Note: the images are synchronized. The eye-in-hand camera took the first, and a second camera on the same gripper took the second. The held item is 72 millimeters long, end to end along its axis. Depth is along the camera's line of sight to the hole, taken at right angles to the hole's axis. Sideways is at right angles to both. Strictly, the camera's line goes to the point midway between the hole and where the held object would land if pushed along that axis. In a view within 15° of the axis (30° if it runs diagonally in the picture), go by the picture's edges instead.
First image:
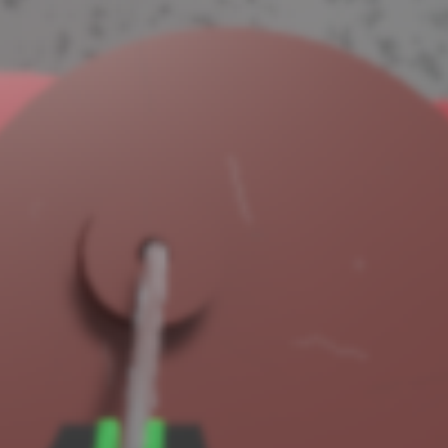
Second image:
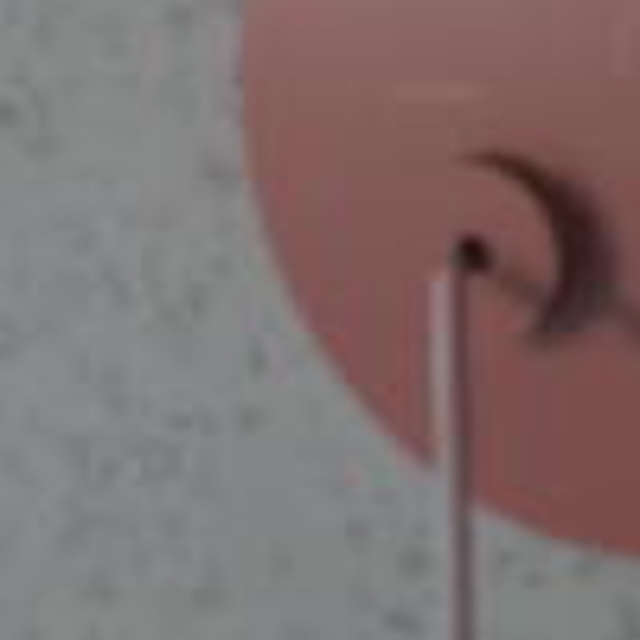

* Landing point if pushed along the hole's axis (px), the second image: (463,252)
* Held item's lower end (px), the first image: (156,242)
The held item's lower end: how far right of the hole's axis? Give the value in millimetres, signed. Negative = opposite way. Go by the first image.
0.0
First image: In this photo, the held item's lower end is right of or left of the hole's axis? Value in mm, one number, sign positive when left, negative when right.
0.0
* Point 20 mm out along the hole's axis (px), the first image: (199,212)
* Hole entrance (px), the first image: (153,253)
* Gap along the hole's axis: 1.6 mm
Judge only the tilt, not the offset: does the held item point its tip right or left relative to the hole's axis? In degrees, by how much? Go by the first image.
Right, 12°
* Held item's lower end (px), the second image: (453,257)
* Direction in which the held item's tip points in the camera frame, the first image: [0.00, -0.37, 0.93]
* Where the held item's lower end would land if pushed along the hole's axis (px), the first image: (153,245)
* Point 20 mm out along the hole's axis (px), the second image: (335,318)
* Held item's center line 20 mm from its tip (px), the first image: (149,315)
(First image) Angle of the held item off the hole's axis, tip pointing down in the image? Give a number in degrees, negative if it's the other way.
-31
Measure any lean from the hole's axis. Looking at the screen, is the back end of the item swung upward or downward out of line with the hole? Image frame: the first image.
downward
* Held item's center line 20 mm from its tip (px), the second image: (454,407)
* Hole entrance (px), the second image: (472,255)
